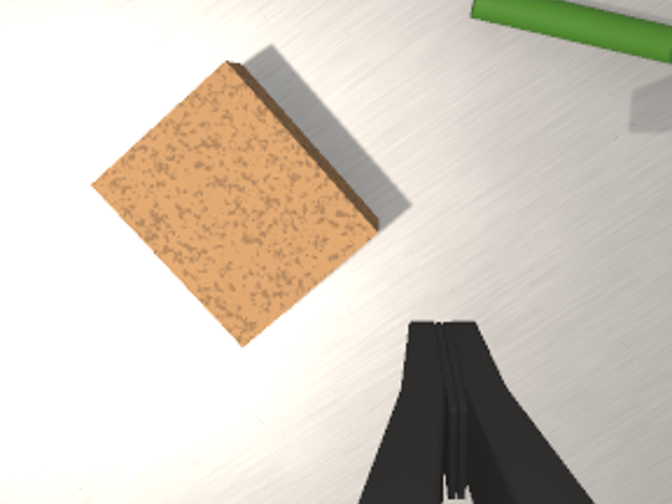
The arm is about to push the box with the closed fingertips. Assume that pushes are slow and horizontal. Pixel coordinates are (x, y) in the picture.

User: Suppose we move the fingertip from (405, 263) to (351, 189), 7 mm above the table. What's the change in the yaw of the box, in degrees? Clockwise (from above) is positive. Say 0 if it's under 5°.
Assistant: -19
